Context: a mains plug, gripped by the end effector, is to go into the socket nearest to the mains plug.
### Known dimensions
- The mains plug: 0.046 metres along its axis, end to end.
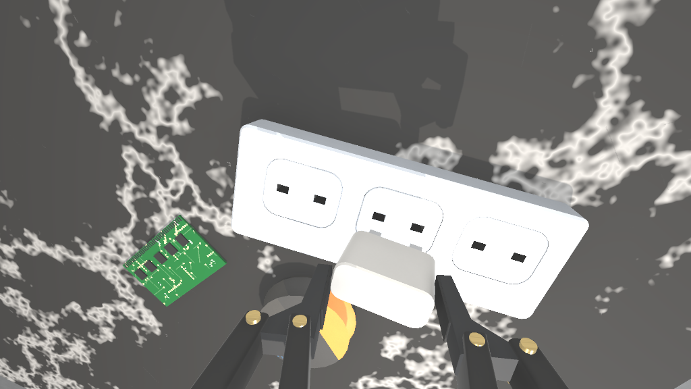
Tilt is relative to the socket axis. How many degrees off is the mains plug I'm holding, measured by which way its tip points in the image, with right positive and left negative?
7°

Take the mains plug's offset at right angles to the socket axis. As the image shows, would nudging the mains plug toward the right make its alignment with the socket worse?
No

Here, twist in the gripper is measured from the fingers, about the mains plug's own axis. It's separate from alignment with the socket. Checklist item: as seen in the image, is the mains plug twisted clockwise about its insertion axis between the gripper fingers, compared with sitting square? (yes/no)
Yes

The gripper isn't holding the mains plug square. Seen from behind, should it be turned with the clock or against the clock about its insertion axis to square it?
It should be turned against the clock.

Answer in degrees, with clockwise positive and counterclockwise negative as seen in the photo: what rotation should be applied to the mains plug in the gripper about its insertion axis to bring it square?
-11°

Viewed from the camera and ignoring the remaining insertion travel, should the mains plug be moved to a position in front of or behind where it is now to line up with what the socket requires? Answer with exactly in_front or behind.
in_front

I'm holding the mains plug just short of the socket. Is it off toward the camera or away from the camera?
It's off away from the camera.

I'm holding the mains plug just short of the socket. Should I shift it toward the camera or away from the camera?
I should shift it toward the camera.

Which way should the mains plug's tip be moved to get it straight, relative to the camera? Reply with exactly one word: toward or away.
toward

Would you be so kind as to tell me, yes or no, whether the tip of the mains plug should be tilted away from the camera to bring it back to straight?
No

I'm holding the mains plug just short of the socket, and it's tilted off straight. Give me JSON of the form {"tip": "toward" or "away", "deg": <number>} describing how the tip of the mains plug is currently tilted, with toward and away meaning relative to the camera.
{"tip": "away", "deg": 2}
